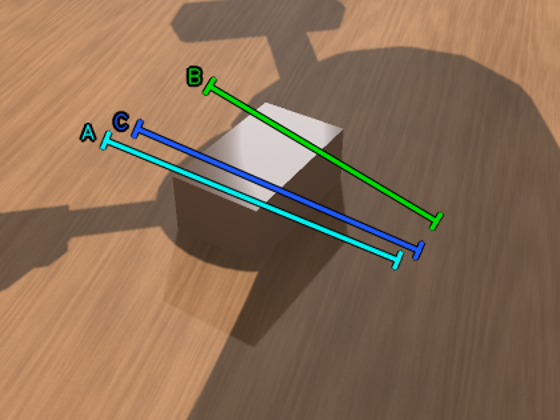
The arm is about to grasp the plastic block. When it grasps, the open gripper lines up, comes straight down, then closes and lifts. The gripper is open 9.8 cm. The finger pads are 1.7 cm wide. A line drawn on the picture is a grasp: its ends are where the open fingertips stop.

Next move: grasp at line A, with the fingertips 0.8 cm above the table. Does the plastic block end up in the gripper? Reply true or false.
true
